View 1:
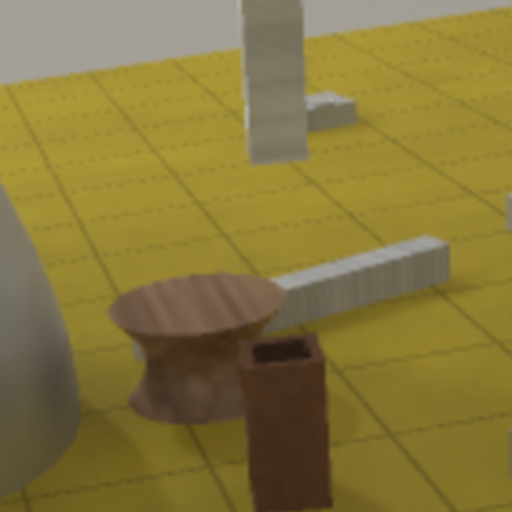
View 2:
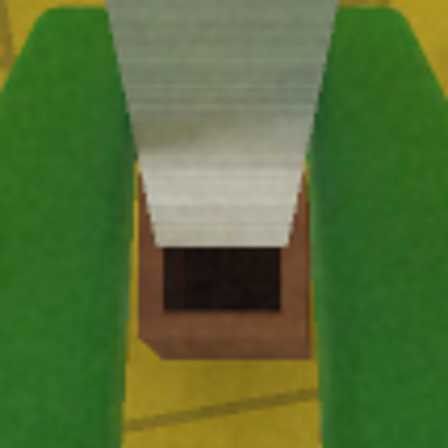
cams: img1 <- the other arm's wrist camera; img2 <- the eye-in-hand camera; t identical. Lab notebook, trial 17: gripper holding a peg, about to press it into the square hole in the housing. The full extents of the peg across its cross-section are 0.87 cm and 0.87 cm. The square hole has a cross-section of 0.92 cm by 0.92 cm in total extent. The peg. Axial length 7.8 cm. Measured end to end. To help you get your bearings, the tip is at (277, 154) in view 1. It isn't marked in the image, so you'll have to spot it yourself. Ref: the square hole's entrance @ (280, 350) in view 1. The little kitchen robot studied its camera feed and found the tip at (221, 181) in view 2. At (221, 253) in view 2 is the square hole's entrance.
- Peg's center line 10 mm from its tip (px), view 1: (274, 88)
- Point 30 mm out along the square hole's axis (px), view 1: (269, 170)
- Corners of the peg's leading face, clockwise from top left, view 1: (247, 149), (302, 143), (308, 159), (251, 165)
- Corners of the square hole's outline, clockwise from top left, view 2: (164, 196), (279, 196), (280, 311), (163, 312)
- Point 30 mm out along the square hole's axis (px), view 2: (198, 206)
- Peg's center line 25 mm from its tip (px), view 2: (221, 119)
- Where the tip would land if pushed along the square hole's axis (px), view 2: (243, 237)
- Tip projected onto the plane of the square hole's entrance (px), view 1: (289, 353)
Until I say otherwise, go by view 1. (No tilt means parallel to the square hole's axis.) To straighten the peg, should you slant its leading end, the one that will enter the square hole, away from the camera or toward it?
toward
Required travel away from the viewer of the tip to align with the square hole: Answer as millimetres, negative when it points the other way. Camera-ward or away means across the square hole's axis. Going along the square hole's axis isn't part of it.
1.7
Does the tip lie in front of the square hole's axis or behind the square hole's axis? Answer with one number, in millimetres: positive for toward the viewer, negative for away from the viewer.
1.7
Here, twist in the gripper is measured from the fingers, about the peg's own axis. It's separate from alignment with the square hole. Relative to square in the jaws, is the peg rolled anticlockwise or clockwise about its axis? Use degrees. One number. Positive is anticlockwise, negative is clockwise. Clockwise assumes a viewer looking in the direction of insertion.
0
